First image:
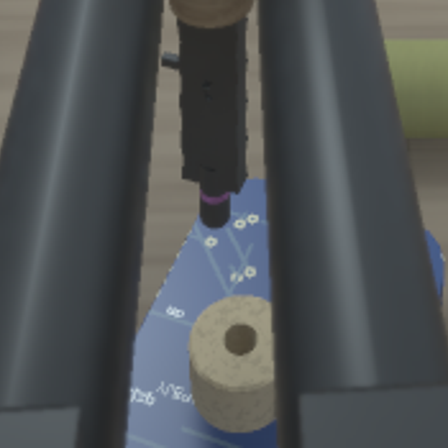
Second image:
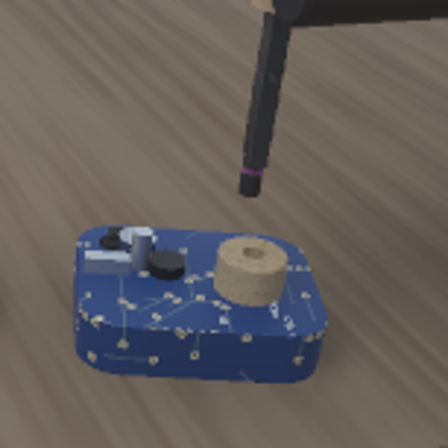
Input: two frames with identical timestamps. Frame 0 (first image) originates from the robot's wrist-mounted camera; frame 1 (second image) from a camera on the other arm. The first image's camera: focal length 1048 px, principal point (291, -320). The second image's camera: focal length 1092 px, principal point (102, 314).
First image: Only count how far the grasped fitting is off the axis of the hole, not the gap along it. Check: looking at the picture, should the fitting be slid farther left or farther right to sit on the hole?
Farther right
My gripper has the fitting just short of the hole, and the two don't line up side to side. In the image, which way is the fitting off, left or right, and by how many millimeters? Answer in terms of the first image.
Left, 3 mm
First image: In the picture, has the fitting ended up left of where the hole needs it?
Yes
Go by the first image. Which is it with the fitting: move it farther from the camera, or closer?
Move it closer to the camera, 6 mm.
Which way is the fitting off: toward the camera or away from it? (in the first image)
Away from the camera, 6 mm.
